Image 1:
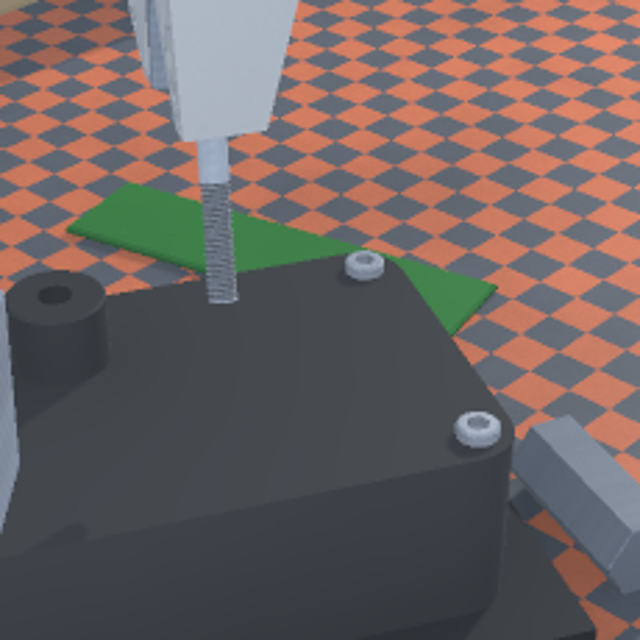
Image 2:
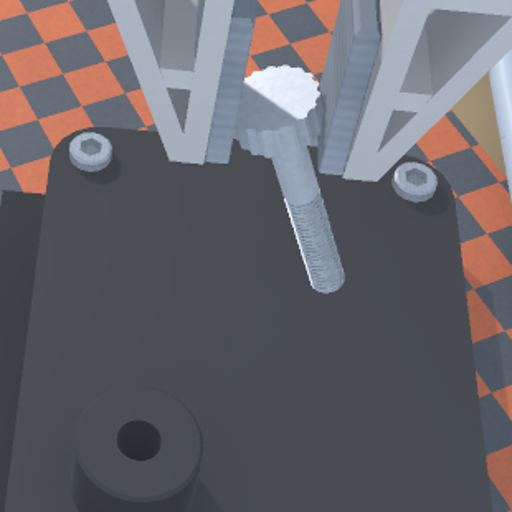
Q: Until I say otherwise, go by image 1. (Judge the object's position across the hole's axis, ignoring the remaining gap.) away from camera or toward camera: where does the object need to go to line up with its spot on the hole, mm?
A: away from camera, 16.0 mm
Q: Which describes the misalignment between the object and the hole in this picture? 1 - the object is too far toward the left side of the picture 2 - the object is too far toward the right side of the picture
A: 2
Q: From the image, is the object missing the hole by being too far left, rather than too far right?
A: No
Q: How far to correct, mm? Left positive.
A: 22.4 mm
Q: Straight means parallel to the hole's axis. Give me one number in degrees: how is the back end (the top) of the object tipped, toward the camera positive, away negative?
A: -21°
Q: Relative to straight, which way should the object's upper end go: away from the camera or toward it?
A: Its upper end should go toward the camera.
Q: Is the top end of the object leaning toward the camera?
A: No
